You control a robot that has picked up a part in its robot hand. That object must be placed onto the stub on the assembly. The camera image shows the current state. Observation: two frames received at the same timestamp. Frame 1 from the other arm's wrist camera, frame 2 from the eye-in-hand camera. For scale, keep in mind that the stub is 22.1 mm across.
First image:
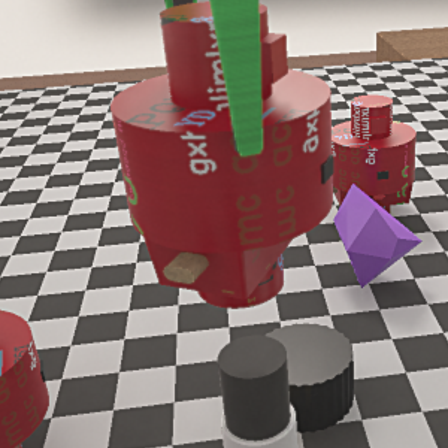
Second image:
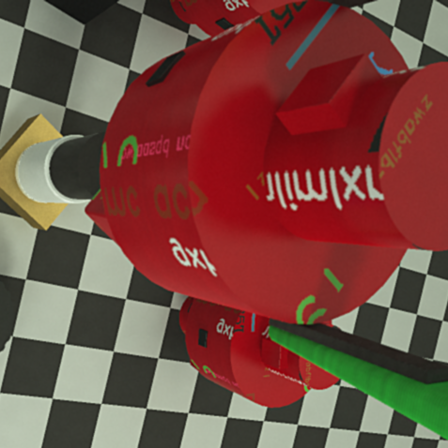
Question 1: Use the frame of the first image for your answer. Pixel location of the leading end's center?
(240, 284)

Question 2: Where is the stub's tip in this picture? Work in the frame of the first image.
(252, 355)

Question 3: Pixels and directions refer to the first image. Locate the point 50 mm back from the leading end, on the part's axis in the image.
(225, 130)

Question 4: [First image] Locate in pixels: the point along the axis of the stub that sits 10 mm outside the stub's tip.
(249, 330)

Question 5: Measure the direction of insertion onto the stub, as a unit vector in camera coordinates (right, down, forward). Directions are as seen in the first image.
[0.04, 0.88, 0.47]

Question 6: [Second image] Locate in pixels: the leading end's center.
(147, 179)

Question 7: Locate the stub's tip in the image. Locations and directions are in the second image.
(108, 166)

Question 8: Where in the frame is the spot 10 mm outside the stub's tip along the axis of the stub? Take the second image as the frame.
(123, 164)

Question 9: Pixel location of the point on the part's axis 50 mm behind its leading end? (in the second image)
(279, 170)

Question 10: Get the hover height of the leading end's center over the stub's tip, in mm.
24 mm

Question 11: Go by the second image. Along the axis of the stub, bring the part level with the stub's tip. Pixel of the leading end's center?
(108, 181)

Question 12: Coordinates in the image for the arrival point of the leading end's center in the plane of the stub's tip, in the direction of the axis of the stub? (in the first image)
(247, 347)

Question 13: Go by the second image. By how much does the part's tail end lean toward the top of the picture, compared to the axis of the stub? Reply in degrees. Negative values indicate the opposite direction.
1

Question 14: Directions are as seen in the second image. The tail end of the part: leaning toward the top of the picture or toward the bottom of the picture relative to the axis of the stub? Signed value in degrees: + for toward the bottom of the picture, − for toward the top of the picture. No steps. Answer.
-1

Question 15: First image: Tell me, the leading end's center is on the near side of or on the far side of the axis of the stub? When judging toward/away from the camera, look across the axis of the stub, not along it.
Far side

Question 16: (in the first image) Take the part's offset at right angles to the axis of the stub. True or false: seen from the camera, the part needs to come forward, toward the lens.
True
